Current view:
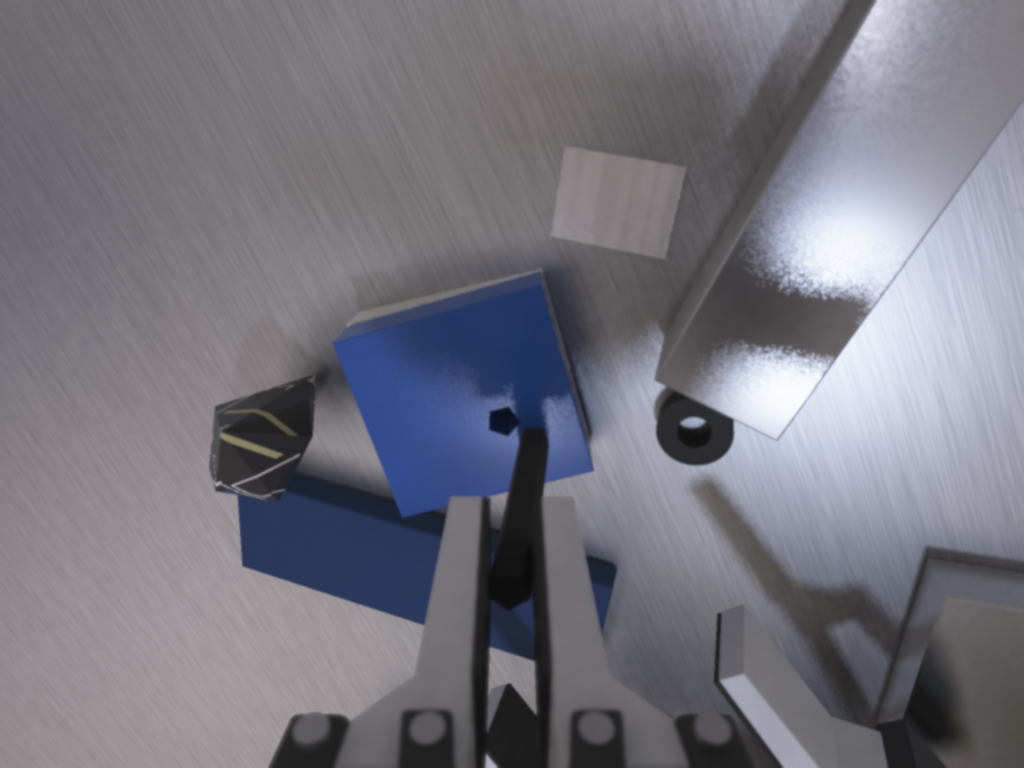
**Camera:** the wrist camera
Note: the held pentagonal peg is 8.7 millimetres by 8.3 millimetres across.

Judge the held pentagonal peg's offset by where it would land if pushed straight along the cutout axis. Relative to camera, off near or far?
Far
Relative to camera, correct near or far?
Near
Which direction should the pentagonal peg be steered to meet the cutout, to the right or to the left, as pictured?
It should be steered to the left.
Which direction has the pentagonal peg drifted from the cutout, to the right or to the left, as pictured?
It has drifted to the right.
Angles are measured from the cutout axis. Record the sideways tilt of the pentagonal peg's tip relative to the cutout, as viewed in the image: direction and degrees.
Right, 3°
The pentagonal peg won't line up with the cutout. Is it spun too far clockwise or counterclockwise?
It's spun 17° too far clockwise.
